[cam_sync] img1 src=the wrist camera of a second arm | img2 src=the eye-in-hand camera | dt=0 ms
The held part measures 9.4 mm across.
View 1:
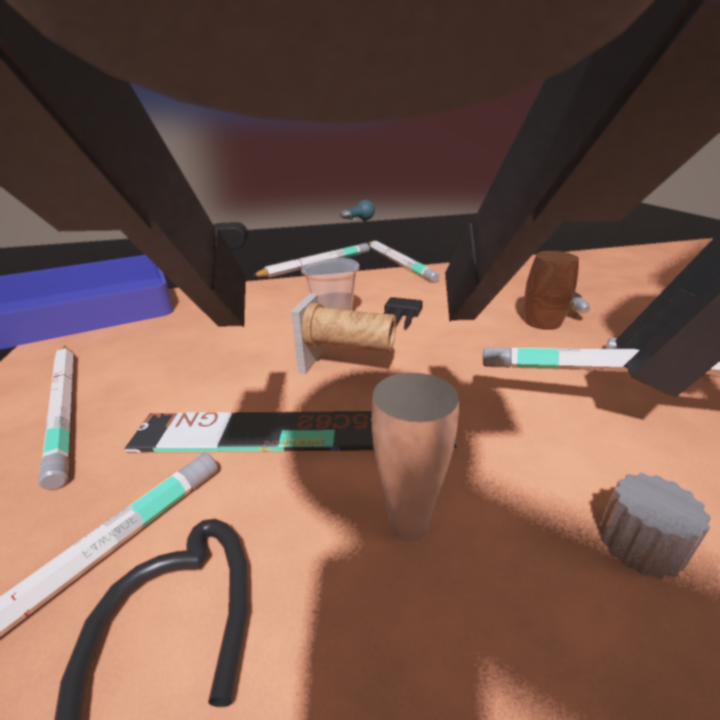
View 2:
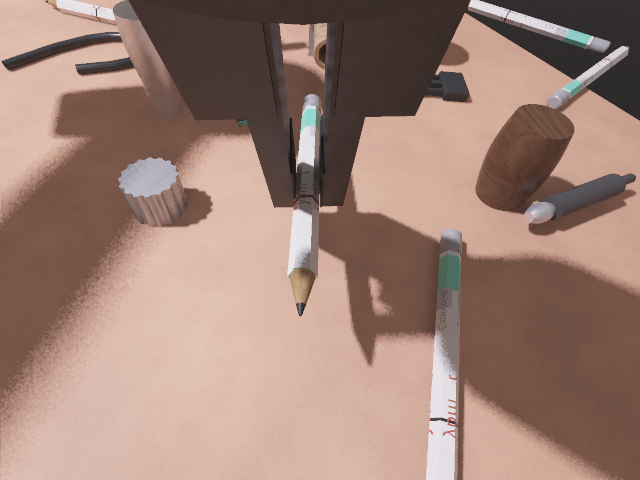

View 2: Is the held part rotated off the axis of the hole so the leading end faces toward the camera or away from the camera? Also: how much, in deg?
7° away
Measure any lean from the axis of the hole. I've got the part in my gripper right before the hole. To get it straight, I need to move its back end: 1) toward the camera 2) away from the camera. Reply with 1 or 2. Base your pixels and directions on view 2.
2
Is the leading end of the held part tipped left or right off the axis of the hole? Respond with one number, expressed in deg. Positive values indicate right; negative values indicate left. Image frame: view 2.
1
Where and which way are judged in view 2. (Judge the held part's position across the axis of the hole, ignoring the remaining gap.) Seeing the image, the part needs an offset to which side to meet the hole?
The right
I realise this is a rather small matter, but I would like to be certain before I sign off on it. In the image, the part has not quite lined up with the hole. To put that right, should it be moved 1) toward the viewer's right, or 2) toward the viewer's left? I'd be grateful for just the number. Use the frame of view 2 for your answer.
1
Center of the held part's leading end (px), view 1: (482, 357)
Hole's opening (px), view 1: (392, 333)
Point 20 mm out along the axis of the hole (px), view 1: (430, 338)
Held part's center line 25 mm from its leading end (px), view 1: (539, 358)
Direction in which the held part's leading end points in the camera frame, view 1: [-0.94, -0.03, 0.34]
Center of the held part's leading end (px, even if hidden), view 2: (312, 102)
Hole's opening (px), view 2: (330, 55)
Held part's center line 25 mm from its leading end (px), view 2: (310, 126)
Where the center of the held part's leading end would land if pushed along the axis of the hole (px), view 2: (312, 56)
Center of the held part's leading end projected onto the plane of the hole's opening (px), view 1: (387, 345)
